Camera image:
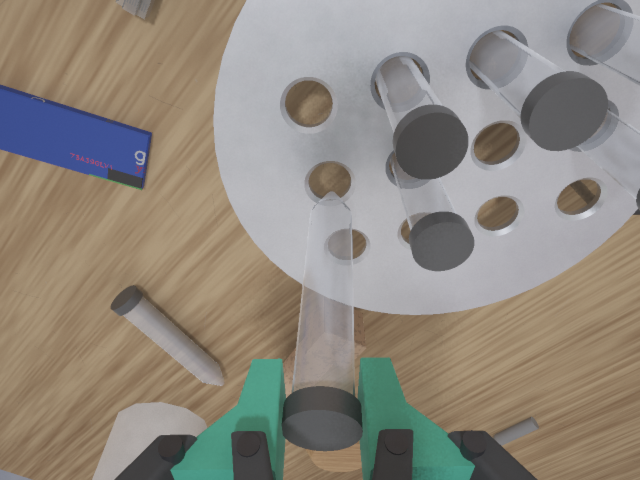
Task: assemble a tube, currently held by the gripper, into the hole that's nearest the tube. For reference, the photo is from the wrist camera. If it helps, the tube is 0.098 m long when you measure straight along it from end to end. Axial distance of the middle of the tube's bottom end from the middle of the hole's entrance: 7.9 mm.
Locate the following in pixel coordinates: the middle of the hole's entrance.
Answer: (330, 184)
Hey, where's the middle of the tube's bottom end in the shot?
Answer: (331, 195)
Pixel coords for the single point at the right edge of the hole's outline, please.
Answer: (351, 183)
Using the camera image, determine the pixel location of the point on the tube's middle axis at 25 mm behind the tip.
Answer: (330, 234)
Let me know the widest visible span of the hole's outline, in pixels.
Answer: 43
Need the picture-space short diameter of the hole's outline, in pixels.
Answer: 38
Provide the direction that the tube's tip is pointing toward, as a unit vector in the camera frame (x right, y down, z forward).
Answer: [0.04, -0.63, 0.77]
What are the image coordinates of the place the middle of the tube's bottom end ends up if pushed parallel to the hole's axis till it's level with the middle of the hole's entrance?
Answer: (331, 185)
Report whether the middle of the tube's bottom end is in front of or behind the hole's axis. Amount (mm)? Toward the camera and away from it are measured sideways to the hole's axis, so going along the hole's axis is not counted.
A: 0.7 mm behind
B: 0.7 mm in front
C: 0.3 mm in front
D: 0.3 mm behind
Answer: A
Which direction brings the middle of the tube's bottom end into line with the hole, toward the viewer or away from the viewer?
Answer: toward
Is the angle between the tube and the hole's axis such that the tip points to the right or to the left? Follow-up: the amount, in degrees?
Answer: 3° right
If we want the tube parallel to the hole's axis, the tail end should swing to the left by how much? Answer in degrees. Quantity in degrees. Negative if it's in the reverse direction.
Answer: -3
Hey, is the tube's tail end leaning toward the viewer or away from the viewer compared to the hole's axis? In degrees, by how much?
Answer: 3° away
